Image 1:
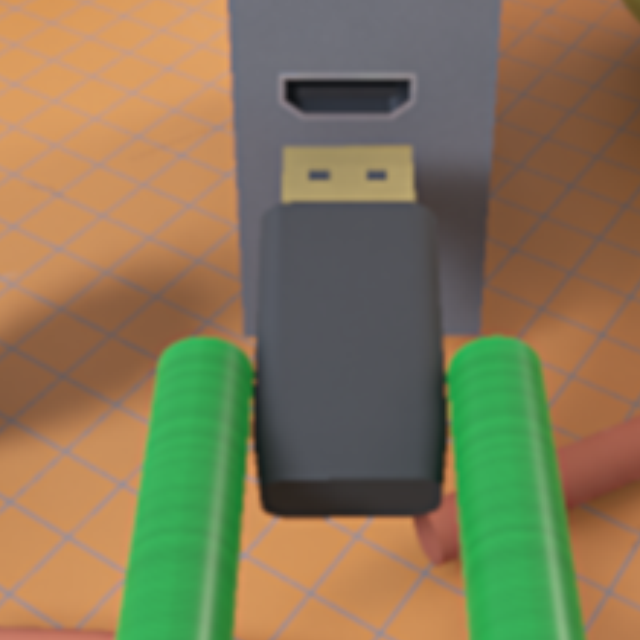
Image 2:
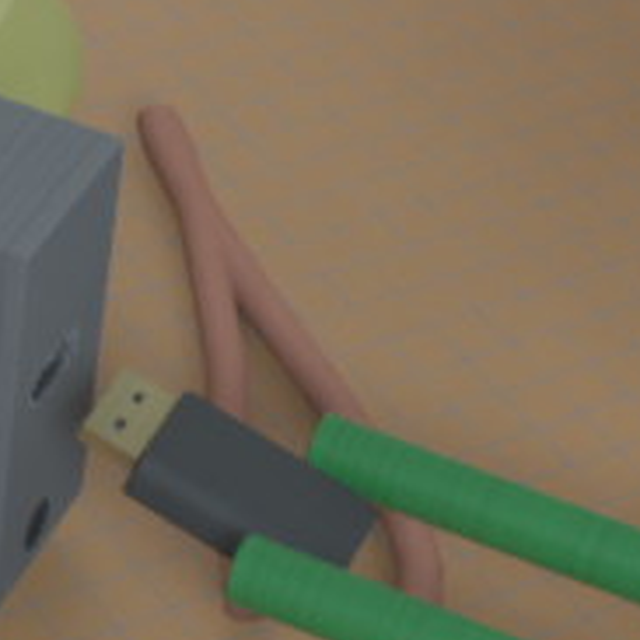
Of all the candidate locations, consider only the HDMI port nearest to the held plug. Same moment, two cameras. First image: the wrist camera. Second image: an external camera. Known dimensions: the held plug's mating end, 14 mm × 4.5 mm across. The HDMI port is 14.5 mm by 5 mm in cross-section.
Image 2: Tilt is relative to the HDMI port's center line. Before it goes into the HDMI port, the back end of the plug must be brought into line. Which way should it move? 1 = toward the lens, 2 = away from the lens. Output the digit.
1

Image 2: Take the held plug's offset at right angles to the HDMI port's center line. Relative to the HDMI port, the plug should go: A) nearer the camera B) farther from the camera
A

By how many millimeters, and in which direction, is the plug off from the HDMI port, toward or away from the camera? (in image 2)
2 mm away from the camera

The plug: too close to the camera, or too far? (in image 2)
Too far

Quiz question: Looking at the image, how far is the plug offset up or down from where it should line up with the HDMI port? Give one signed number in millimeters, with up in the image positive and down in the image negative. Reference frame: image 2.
-3 mm

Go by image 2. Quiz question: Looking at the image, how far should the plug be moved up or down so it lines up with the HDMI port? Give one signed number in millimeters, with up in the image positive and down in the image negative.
+3 mm

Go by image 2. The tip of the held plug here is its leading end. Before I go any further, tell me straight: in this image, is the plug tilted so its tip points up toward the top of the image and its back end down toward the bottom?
Yes
